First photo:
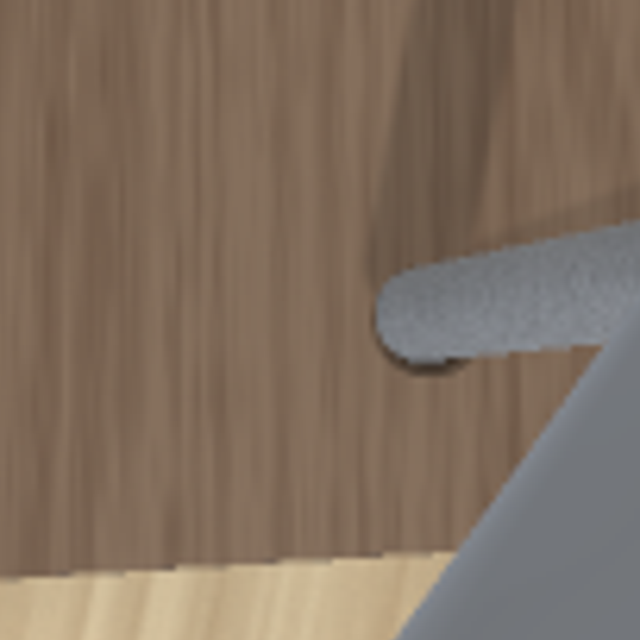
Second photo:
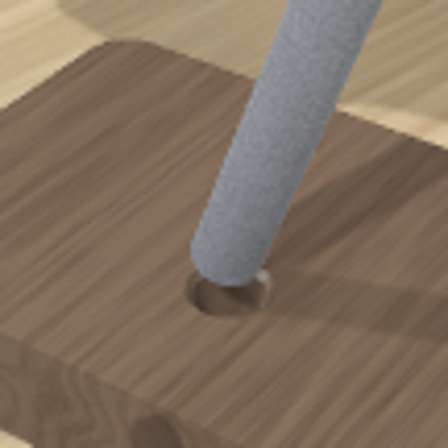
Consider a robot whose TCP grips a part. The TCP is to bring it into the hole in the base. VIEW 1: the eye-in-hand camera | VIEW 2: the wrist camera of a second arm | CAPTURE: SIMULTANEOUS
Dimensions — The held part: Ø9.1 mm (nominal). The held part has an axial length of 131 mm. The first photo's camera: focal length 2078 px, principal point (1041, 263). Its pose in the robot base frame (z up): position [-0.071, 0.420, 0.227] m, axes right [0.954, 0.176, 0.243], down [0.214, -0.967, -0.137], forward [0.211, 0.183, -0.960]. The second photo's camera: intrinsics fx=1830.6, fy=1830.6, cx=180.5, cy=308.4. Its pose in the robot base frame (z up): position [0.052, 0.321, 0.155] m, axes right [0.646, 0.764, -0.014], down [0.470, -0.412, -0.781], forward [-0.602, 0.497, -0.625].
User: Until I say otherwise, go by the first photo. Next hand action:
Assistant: Swing the part's rear end 21° left and 3° up in the image, pivoting on its leading end. Move the part 0.7 mm right. Then slide it straight in.
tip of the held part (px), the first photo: (422, 314)
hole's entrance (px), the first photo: (431, 320)
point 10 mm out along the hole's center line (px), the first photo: (427, 308)
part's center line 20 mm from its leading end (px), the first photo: (496, 303)
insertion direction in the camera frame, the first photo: [-0.24, 0.14, 0.96]
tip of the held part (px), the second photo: (226, 256)
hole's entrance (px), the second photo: (230, 289)
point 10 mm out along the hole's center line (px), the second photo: (230, 224)
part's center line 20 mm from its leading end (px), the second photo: (269, 154)
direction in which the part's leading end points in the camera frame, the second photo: [-0.23, 0.57, 0.79]
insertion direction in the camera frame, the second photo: [0.01, 0.78, 0.62]
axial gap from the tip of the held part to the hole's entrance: 4.8 mm
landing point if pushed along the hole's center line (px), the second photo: (225, 287)
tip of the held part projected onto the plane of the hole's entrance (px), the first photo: (424, 319)
